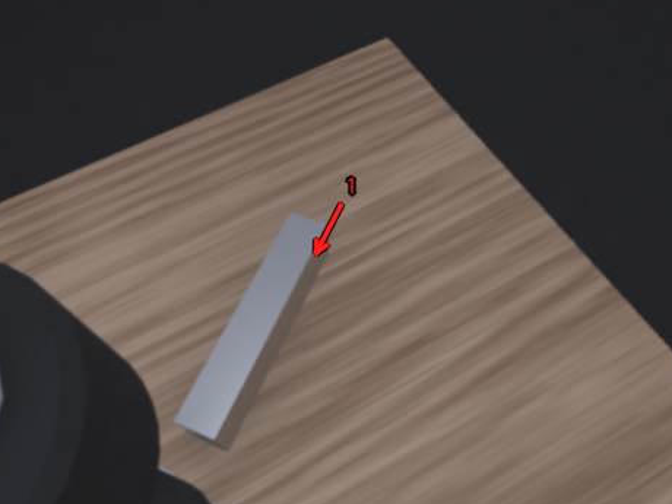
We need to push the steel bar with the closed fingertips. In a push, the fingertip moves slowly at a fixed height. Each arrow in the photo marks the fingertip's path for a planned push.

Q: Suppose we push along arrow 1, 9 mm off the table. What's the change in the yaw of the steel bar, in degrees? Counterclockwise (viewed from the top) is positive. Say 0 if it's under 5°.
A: 0
